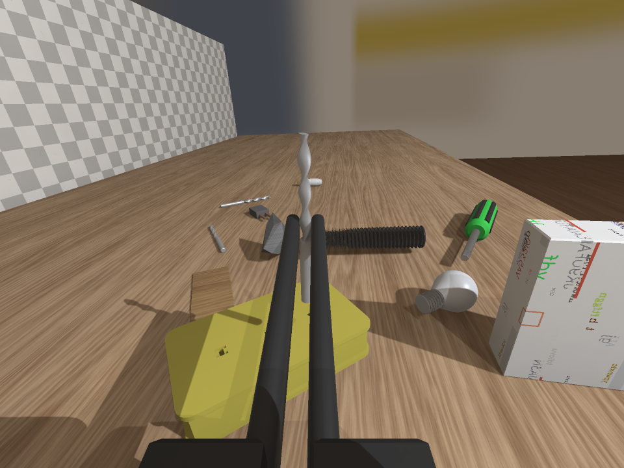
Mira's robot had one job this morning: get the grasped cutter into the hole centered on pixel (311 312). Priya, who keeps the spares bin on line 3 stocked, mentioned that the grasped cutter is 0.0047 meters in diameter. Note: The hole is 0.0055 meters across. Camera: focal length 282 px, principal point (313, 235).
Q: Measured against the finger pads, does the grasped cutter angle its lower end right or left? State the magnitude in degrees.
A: 0.0°

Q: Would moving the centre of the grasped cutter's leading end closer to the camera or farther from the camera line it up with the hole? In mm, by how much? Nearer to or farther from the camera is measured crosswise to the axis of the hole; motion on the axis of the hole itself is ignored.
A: 20.0 mm farther

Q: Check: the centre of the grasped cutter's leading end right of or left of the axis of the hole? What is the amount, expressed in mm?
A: 1.9 mm left

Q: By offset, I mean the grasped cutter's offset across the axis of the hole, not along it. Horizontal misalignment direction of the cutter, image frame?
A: left

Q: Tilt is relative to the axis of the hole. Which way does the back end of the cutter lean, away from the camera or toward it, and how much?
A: Toward the camera, 5.4 degrees.

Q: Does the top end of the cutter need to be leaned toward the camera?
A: No

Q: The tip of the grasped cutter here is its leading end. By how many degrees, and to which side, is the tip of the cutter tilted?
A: 2.3° to the left

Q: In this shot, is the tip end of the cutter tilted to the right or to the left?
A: It's tilted to the left.
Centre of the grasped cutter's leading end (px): (306, 300)
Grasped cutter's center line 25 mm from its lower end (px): (305, 254)
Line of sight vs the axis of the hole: 49.7°
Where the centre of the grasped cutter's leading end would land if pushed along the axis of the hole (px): (309, 340)
